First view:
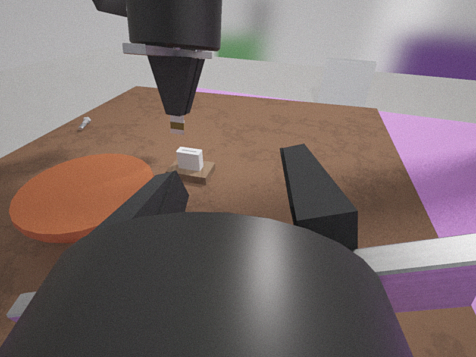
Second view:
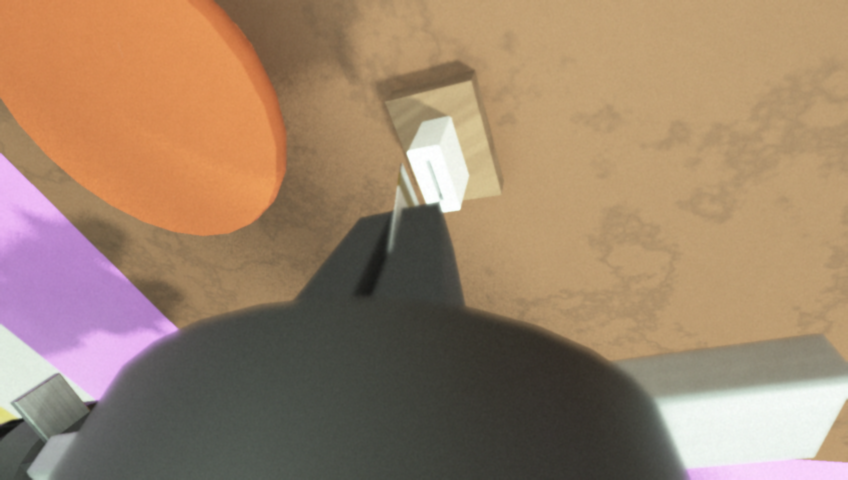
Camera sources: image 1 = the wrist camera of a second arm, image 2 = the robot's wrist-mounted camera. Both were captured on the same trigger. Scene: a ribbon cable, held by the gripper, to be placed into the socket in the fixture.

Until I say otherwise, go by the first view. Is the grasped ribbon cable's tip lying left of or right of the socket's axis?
left
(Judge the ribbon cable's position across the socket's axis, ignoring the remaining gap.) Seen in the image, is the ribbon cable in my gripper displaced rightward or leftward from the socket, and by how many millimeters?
Leftward, 8.2 mm
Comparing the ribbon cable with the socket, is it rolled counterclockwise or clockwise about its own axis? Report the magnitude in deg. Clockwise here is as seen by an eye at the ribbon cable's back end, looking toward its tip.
0°
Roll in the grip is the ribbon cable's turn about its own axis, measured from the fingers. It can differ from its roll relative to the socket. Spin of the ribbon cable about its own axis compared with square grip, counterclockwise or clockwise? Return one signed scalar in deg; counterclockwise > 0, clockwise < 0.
3
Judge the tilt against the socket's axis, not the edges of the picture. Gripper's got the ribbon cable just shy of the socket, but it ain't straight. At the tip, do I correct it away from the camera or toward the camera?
Away
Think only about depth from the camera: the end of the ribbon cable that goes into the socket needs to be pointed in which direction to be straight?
Away from the camera
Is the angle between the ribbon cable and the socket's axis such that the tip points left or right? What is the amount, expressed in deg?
left, 6°
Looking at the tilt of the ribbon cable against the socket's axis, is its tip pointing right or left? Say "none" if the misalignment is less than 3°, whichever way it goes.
left
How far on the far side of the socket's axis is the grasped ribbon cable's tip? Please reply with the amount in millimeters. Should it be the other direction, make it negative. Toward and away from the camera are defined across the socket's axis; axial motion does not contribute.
4.2
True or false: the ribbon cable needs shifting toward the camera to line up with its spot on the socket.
True
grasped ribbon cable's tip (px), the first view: [177, 134]
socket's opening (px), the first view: [189, 150]
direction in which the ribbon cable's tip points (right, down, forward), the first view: [-0.07, 0.91, 0.41]
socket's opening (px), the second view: [434, 181]
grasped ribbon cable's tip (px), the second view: [410, 184]
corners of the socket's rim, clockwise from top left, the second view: [424, 161], [429, 160], [444, 200], [439, 201]
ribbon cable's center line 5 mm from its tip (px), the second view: [409, 196]
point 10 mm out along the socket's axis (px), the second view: [426, 202]
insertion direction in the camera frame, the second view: [0.23, -0.65, 0.72]
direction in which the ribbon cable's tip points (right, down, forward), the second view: [0.03, -0.62, 0.78]
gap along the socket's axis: 15.1 mm
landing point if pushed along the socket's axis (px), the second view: [423, 152]
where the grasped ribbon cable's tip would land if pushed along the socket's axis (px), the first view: [179, 149]
